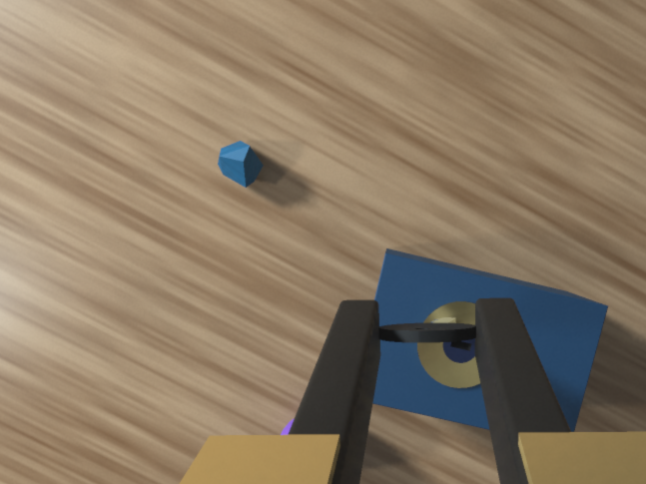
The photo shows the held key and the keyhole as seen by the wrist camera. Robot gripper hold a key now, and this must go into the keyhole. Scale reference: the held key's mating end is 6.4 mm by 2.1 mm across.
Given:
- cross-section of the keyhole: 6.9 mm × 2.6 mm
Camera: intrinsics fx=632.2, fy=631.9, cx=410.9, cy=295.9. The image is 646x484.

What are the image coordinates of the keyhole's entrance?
(461, 345)
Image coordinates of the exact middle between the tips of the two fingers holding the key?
(427, 329)
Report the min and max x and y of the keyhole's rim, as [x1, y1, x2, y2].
[450, 339, 471, 351]
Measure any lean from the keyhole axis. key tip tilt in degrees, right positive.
12
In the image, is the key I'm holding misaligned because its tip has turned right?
Yes
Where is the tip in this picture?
(447, 320)
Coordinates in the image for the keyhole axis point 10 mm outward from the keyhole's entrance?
(464, 350)
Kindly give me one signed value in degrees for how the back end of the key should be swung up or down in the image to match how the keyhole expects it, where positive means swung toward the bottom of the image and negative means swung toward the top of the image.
+4°
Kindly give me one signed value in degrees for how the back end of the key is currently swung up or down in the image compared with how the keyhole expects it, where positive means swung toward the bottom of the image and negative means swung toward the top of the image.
-4°
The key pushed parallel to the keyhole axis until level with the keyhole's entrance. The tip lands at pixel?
(447, 320)
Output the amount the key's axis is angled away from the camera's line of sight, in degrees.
8
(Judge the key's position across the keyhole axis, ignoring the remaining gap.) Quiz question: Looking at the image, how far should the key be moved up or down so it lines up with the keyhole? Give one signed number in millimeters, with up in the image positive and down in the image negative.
-9 mm
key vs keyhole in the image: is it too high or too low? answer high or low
high
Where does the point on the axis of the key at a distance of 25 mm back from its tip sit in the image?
(436, 326)
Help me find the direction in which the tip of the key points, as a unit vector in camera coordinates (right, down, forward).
[0.18, -0.04, 0.98]
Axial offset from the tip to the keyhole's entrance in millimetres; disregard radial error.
Hard to tell from nearly end-on: about 0 to 8 mm. A side view would help.
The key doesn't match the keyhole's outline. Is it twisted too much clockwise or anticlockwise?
anticlockwise
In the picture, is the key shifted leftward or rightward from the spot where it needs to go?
It's shifted leftward.
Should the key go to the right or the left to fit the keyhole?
It should go to the right.
